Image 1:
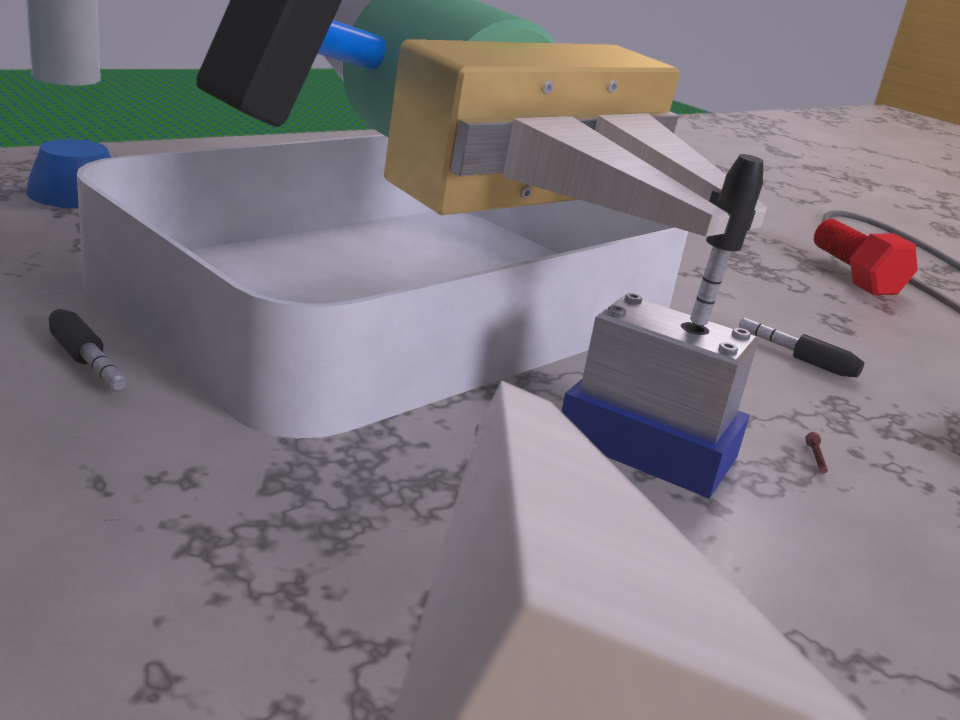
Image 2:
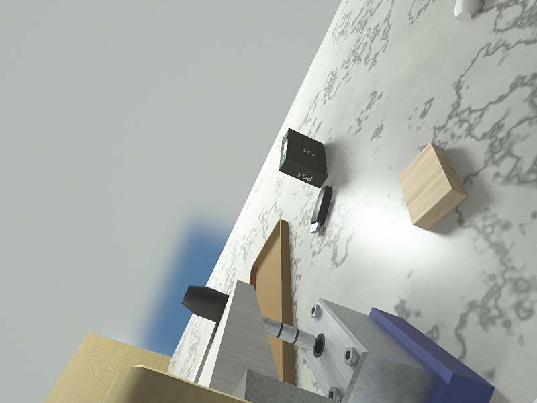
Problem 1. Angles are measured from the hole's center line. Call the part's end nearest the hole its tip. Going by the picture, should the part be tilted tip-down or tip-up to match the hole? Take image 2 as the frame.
tip-up

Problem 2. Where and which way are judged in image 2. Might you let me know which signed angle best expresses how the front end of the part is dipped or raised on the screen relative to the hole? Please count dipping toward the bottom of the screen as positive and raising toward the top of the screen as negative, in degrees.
+2°

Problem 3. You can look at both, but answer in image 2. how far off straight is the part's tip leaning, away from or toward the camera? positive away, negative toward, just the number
-3°
